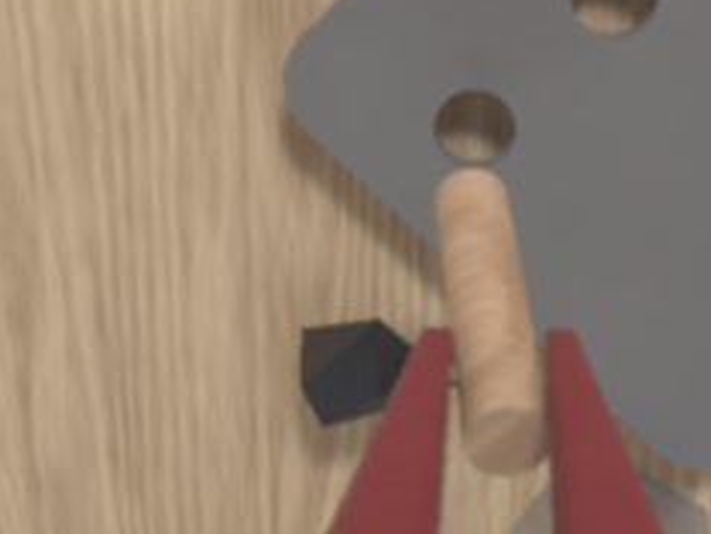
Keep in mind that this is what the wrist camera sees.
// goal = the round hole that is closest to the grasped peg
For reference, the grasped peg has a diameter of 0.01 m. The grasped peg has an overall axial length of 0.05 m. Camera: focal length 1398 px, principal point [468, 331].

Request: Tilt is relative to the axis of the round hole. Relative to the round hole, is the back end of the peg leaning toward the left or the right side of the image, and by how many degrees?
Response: Toward the right side, 7 degrees
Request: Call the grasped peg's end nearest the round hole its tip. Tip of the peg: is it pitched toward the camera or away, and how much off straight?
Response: Toward, 9°
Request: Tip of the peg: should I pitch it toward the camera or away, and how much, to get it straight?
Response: Away, 9°
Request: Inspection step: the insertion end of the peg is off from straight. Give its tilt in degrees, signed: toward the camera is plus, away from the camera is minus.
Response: 9°
